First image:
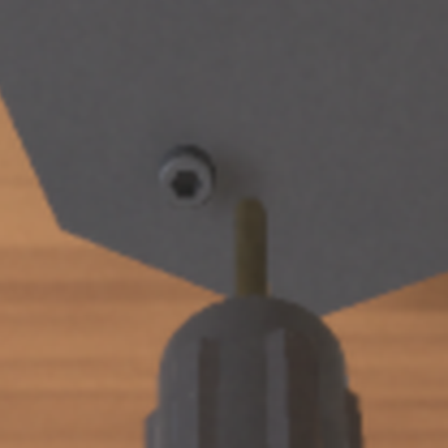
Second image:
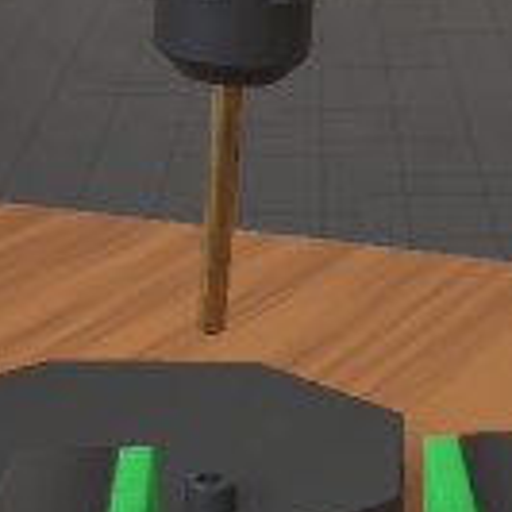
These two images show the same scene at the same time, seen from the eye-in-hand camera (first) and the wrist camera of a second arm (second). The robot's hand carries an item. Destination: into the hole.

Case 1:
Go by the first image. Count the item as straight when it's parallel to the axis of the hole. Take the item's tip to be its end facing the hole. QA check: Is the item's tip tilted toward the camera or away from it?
The tip is tilted 6° toward the camera.
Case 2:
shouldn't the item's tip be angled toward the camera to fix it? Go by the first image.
no
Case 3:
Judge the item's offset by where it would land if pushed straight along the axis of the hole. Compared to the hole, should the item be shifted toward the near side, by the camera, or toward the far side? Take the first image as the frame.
Toward the far side, 3 mm.
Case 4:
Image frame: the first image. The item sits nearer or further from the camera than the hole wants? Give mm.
Nearer, 3 mm.
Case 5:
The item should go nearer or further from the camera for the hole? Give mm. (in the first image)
Further, 3 mm.
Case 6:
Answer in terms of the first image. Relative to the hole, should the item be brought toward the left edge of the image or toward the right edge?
It should be brought toward the left edge.
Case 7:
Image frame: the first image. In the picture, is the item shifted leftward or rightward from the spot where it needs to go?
It's shifted rightward.
